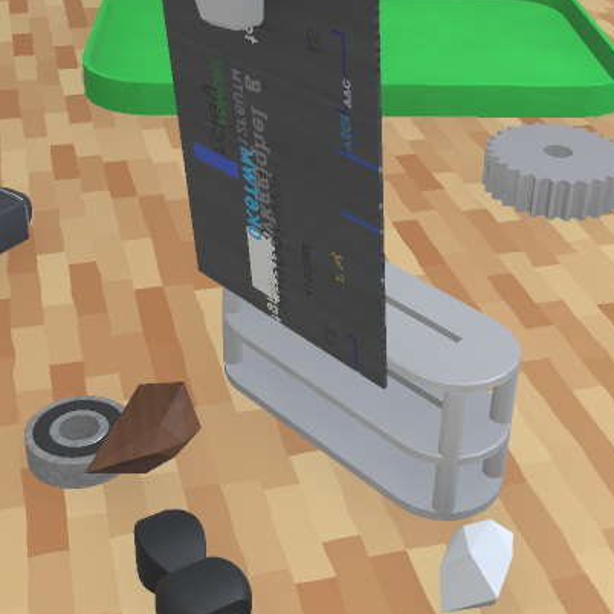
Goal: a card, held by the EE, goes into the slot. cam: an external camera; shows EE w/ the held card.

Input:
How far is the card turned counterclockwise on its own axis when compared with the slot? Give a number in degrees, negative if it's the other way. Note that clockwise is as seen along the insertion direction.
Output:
0

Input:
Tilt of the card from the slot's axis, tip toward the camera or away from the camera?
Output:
away

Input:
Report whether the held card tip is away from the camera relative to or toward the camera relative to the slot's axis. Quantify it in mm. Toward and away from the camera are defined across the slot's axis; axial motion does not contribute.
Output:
toward, 33 mm

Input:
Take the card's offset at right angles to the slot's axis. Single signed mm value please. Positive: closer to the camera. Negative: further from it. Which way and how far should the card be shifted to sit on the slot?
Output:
-33

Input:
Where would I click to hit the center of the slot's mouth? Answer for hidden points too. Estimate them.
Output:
(366, 287)

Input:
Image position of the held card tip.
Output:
(285, 325)

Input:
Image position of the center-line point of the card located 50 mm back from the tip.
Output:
(266, 94)

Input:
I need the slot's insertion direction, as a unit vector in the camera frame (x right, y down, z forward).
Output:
[-0.04, 0.87, 0.49]

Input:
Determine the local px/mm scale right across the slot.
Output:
4.4

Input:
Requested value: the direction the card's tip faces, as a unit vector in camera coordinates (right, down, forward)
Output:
[0.04, 0.83, 0.55]

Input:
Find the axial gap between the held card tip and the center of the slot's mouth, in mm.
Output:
11 mm

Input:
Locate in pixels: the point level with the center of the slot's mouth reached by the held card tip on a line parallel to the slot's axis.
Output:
(285, 372)

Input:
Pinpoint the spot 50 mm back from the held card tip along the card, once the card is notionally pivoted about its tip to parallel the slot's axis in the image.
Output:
(290, 85)
